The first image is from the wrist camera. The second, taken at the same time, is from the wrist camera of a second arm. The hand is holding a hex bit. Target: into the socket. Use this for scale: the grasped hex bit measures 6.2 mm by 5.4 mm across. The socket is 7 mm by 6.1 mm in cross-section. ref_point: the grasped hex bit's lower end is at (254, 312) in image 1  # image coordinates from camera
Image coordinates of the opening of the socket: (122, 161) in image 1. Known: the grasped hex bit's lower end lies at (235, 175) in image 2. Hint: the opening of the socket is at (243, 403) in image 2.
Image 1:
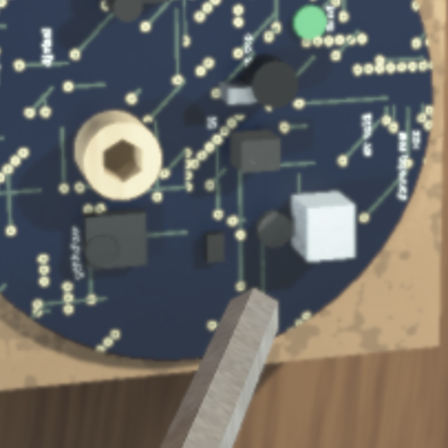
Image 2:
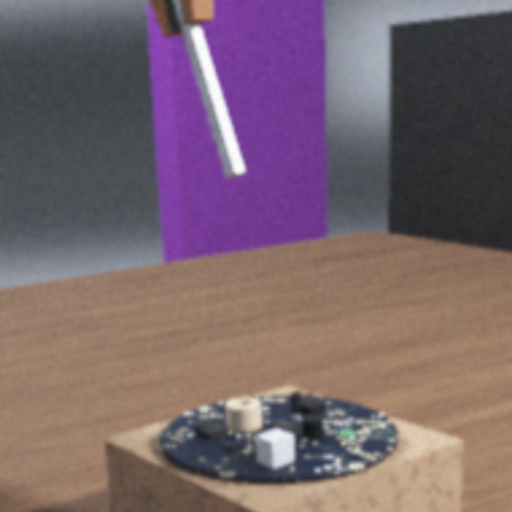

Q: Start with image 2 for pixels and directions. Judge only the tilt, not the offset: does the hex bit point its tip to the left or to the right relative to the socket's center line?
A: right
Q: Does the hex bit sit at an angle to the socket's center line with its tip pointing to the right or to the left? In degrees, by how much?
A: right, 15 deg
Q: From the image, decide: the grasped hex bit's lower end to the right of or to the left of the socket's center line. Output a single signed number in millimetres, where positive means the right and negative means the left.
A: 1
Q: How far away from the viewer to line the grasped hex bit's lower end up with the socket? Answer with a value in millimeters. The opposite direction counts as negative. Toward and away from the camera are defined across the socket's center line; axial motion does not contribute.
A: 0
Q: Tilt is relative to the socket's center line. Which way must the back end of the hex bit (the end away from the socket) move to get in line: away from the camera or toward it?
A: Toward it
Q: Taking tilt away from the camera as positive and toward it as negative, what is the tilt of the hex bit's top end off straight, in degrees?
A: +18°
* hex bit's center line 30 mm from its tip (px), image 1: (211, 414)
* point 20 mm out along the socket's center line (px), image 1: (149, 193)
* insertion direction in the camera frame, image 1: [-0.27, -0.25, 0.93]
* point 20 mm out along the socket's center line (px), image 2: (240, 348)
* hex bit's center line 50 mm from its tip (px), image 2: (190, 30)
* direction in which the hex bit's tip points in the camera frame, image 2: [0.29, 0.96, -0.02]
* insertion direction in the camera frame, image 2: [0.06, 0.95, 0.31]
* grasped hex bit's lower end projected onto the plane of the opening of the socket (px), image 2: (244, 402)
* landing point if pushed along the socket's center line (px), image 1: (122, 156)
